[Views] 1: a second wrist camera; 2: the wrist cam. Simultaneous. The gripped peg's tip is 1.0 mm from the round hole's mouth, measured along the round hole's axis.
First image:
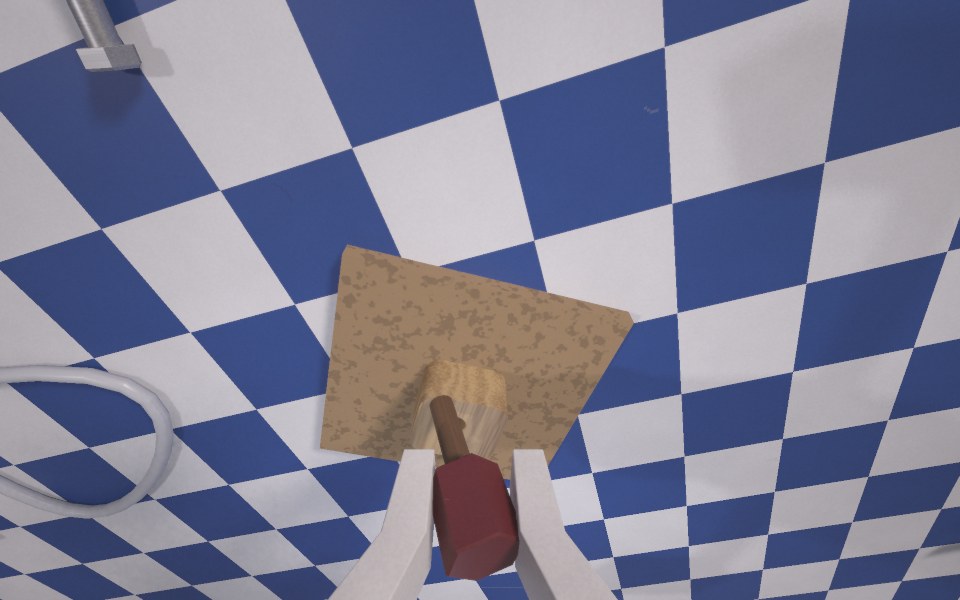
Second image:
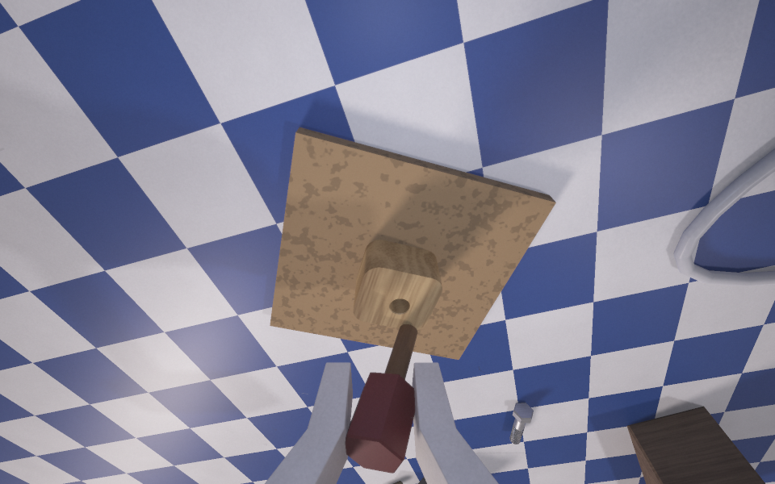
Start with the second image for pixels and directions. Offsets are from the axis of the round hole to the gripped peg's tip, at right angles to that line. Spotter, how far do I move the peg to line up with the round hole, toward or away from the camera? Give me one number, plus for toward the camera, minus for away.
+10.9 mm

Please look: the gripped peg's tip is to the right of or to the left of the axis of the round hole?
Right

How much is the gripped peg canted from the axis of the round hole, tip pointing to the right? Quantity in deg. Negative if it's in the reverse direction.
16

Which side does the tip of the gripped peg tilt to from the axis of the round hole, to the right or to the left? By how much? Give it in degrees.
Right, 16°

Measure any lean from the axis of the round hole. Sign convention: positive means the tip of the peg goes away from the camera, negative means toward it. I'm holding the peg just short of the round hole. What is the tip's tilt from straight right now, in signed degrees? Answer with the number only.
2

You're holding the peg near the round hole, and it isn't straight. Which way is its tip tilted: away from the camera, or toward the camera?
away

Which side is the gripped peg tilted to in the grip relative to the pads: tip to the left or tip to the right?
Right

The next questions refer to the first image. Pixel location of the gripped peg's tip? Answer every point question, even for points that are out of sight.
(440, 403)

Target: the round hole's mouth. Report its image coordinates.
(453, 425)

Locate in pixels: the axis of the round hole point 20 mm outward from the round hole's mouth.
(450, 486)

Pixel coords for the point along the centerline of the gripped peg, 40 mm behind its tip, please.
(481, 540)

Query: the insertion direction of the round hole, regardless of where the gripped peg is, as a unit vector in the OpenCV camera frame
[-0.01, -0.56, 0.83]

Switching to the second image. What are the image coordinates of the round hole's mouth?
(399, 306)

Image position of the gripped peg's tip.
(408, 330)

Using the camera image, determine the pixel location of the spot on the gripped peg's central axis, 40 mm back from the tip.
(375, 440)

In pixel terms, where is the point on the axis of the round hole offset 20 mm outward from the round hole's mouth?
(402, 354)

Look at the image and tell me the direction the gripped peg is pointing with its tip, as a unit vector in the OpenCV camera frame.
[0.27, -0.54, 0.80]

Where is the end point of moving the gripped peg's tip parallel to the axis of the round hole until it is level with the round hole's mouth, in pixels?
(408, 328)

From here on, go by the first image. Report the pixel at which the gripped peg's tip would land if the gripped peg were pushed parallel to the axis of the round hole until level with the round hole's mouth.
(441, 400)

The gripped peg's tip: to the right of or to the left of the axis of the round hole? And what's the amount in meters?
Left, 0.0042 m

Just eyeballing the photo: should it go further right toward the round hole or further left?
It should go further right.
